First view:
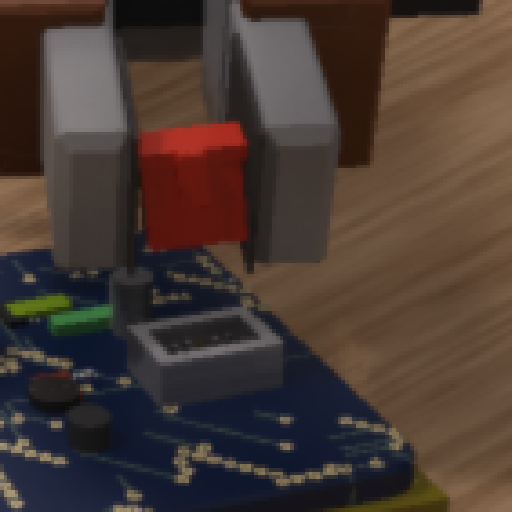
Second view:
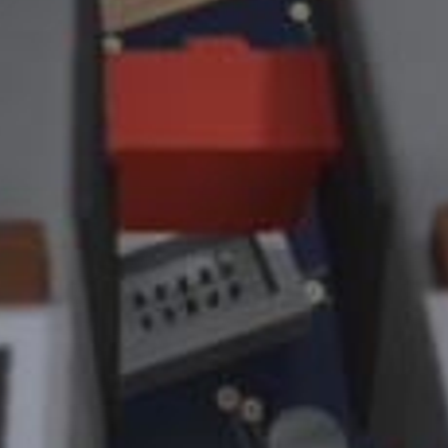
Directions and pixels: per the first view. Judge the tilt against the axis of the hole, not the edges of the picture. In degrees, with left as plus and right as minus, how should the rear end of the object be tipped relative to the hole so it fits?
-4.4°
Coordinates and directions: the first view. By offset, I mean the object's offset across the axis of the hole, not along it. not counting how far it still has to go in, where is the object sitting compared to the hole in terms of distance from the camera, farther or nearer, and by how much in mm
nearer, 1 mm
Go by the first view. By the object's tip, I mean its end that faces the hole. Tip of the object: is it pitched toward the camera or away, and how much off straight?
Away, 2.3°
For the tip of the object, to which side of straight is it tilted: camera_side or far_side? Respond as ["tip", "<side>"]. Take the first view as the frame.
["tip", "far_side"]
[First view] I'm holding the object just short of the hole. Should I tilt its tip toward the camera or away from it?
Toward the camera.
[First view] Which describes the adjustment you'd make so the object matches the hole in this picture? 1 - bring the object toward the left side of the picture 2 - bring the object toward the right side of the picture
2
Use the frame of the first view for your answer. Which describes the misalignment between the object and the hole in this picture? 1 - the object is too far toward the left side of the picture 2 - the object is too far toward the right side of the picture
1
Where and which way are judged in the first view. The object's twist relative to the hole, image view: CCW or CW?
CW
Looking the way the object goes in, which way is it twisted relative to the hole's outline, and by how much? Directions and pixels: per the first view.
Clockwise, 17.2°
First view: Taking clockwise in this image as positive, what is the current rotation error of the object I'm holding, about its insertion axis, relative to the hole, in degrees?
+17.2°
